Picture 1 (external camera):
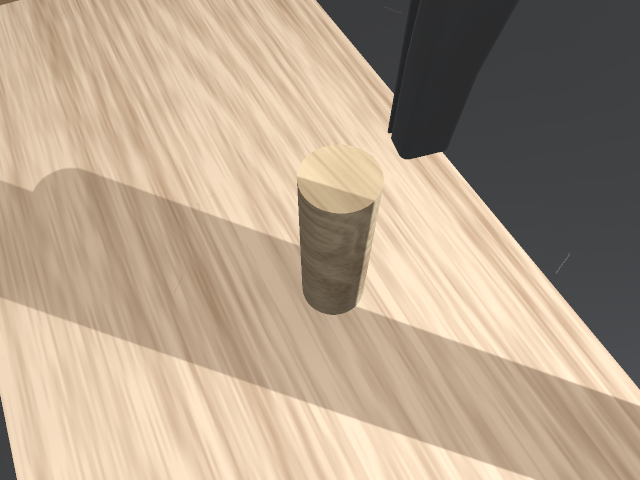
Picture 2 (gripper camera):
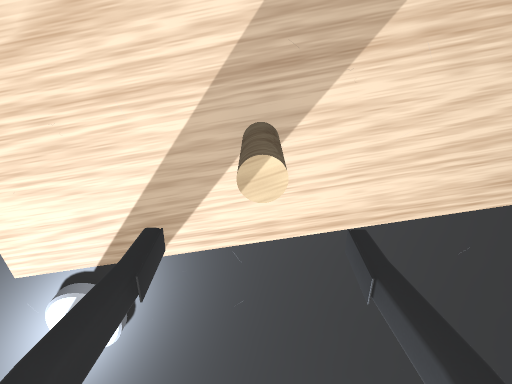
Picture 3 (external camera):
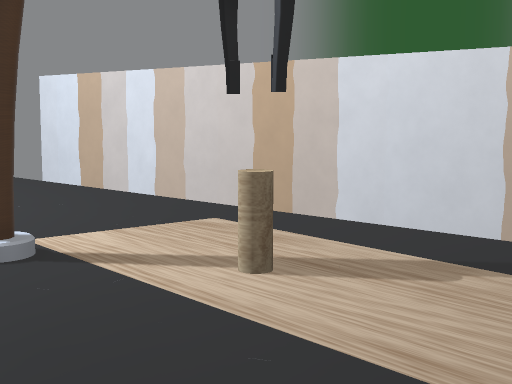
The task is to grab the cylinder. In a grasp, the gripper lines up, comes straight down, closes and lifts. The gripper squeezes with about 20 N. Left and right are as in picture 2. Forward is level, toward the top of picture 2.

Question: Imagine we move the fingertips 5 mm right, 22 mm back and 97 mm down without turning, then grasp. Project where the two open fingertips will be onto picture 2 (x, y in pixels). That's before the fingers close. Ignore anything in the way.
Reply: [207, 194] and [317, 195]

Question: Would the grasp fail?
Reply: Yes

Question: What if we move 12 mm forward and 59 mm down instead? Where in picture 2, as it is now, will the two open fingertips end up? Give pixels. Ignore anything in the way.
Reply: [187, 169] and [324, 171]

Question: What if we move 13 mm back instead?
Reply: [168, 262] and [343, 264]

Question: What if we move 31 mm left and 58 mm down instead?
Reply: [139, 188] and [273, 189]

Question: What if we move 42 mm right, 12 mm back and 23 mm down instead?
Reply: [256, 235] and [411, 237]
